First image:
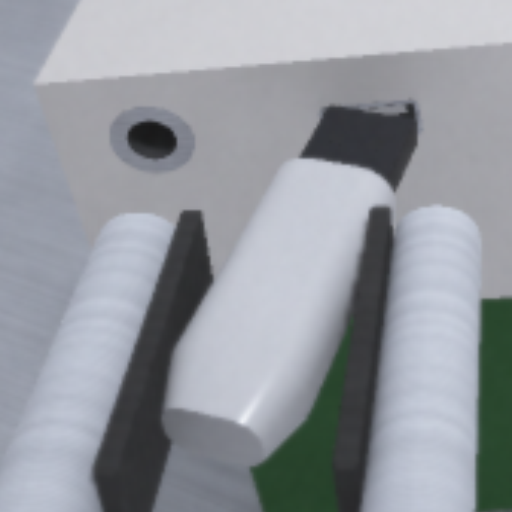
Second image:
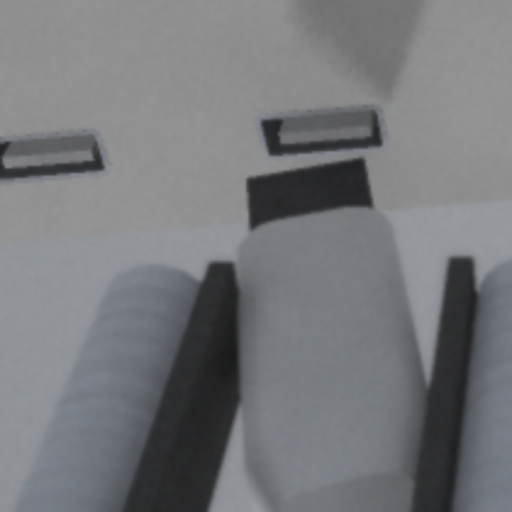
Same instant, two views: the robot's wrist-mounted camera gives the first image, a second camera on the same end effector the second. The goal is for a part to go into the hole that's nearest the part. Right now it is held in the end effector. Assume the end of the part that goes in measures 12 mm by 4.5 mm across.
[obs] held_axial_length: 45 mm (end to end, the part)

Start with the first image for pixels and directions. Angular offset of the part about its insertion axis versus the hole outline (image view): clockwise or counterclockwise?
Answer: clockwise
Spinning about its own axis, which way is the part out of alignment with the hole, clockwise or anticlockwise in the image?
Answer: It's out clockwise.
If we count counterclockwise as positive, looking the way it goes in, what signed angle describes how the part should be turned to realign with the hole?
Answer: 5°
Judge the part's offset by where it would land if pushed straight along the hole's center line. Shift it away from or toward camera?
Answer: Away
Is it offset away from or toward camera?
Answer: Toward
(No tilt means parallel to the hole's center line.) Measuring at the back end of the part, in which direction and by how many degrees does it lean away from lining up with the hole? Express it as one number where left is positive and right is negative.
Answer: +14°
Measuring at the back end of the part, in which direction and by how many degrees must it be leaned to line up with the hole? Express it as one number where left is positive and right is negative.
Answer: -14°
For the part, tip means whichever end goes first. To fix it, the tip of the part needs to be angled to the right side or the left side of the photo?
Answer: It needs to be angled to the left side.
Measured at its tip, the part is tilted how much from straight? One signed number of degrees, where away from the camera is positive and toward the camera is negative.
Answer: -7°
